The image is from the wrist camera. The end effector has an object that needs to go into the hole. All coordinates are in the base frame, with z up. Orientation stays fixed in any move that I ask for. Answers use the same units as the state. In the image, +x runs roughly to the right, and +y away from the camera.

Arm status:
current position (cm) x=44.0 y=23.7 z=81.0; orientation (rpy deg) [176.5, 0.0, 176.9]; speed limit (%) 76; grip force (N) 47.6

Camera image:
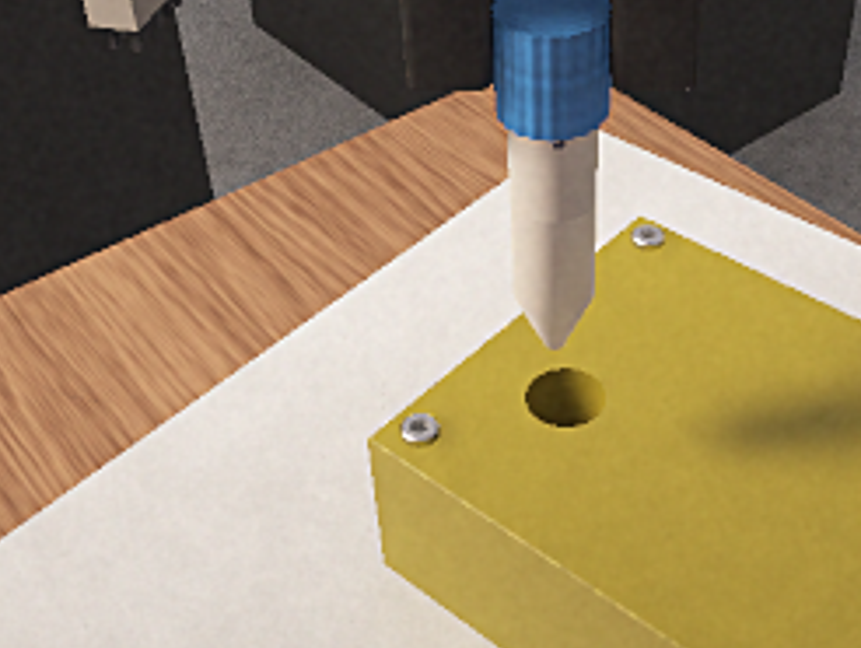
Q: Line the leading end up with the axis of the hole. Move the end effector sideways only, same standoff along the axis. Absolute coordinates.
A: x=44.2 y=24.8 z=81.0
